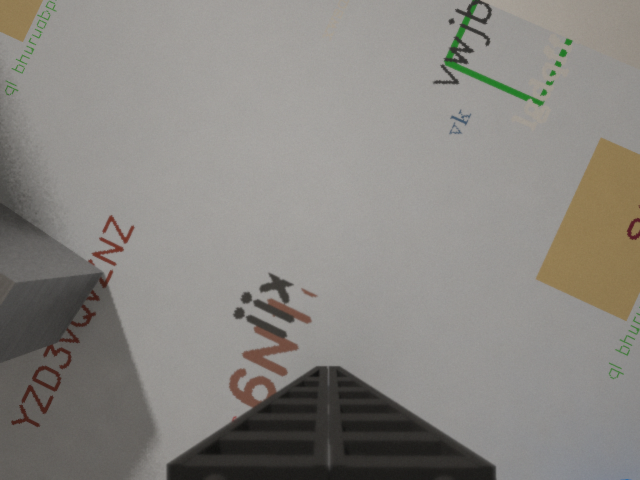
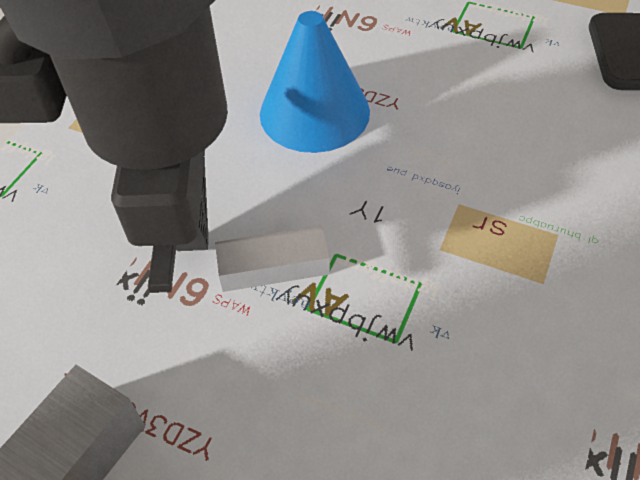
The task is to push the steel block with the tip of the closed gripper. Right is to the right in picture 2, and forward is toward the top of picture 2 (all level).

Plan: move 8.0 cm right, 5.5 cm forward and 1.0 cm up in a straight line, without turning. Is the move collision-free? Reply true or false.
false
